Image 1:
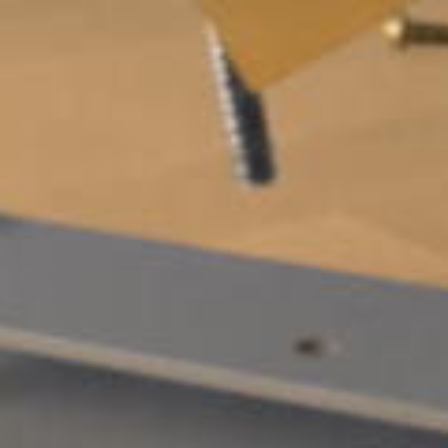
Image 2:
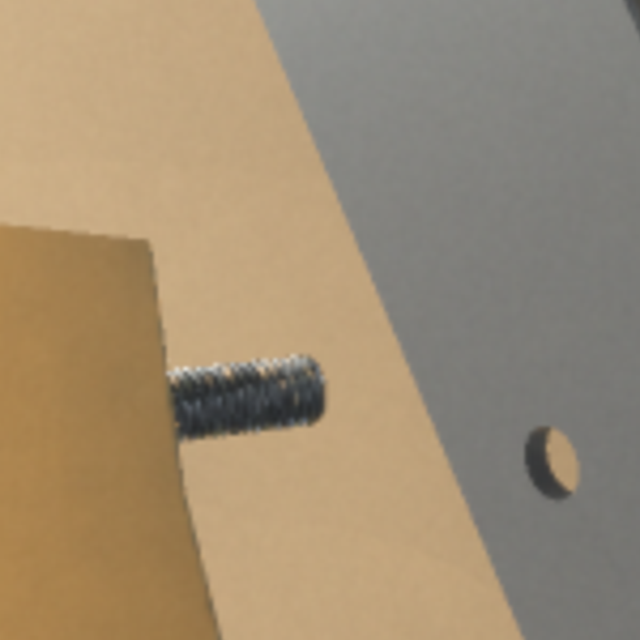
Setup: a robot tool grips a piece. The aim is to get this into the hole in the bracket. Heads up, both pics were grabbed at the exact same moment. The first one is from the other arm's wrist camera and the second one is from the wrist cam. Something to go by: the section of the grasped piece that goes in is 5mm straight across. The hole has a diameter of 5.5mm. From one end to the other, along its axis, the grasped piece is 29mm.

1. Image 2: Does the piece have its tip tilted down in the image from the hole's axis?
yes
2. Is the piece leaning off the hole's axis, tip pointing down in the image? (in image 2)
yes
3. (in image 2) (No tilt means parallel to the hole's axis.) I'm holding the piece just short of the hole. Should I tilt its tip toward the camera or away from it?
Away from the camera.
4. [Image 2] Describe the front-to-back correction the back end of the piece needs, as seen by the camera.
Leaning toward the camera
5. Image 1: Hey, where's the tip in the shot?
(258, 182)
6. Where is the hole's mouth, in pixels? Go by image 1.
(316, 347)
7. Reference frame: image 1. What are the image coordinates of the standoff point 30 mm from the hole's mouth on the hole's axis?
(315, 111)
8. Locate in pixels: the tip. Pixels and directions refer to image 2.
(310, 390)
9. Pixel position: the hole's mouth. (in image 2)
(551, 463)
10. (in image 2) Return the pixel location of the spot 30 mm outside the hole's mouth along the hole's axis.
(211, 564)
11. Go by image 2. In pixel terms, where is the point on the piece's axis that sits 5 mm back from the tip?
(245, 398)
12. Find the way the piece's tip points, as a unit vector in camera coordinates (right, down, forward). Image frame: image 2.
[0.94, -0.11, 0.34]
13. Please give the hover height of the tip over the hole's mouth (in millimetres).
19.0 mm
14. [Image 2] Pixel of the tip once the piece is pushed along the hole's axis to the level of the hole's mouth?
(521, 334)
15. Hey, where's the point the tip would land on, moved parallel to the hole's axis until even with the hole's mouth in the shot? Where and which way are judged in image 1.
(260, 327)
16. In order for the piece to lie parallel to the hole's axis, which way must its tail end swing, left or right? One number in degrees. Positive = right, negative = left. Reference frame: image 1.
+10
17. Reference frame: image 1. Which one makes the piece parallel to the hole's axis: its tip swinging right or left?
left
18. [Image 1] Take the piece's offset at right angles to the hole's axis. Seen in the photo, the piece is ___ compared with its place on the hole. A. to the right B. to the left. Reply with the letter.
B
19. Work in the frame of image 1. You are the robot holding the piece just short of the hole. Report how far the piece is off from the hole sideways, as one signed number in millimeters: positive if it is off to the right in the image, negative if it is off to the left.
-6.8 mm
